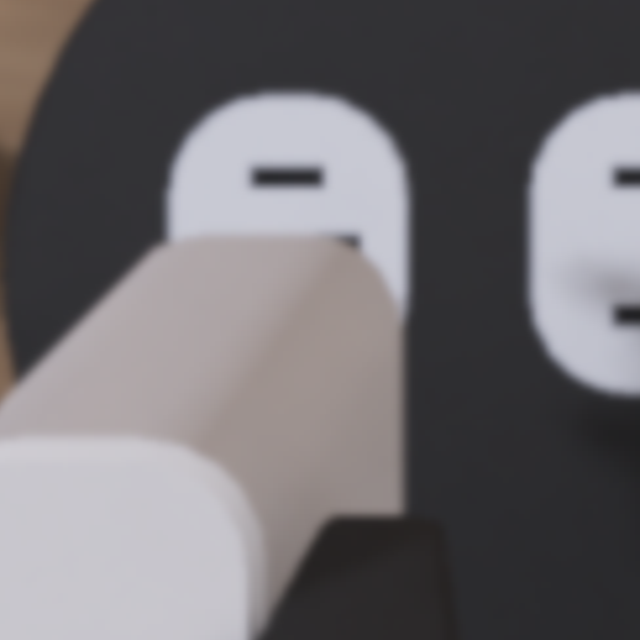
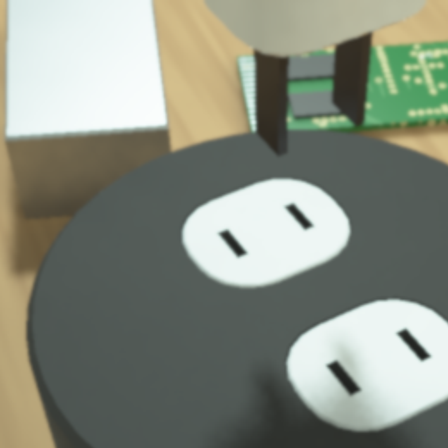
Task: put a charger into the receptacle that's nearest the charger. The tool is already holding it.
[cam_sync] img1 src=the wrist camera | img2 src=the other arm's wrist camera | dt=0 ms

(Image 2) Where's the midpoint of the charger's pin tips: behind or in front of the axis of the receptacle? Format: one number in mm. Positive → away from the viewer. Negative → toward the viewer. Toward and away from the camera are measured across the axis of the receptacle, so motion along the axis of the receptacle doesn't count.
-6.8

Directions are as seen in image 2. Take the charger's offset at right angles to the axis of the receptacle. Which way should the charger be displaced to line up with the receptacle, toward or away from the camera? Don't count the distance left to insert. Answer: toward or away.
away

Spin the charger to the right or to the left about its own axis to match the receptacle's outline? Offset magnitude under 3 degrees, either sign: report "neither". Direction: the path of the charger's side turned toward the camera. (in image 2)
neither

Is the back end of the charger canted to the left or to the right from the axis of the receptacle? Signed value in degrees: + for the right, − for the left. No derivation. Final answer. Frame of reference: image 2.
0

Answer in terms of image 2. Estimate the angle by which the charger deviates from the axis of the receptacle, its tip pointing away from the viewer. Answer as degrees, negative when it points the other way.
0

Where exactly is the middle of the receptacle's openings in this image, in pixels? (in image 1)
[288, 246]

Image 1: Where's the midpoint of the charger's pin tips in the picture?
[324, 321]

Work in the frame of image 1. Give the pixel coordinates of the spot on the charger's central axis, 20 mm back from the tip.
[256, 420]

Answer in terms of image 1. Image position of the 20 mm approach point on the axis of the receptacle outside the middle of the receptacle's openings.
[225, 324]

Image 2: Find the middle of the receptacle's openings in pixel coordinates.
[266, 229]

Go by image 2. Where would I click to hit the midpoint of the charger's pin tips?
[309, 129]

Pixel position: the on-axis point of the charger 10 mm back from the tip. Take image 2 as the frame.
[312, 64]

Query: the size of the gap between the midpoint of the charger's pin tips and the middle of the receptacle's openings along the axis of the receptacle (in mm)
24.2

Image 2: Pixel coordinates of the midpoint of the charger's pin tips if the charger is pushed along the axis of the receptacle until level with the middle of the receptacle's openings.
[304, 259]

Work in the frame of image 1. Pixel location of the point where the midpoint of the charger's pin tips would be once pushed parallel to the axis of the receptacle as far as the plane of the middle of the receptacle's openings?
[388, 227]

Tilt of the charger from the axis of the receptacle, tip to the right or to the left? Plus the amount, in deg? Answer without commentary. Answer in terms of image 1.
0 degrees
